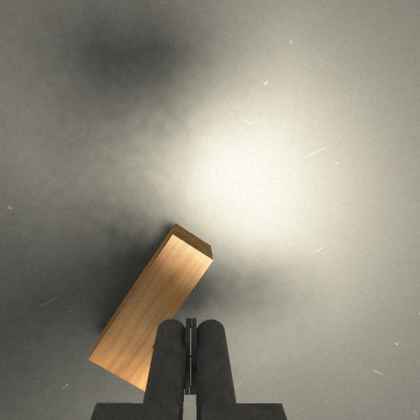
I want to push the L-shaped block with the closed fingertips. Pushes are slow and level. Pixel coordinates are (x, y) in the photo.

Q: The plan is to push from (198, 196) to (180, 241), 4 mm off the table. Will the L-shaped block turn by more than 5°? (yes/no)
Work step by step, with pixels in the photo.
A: In the photo, it goes mostly down.
The center of mass is at (153, 313). Projected to the push's height, it's at (155, 306).
The push's line passes through the center of mass.
Pushing down, through the center of mass, slides it with almost no turn.
Answer: no
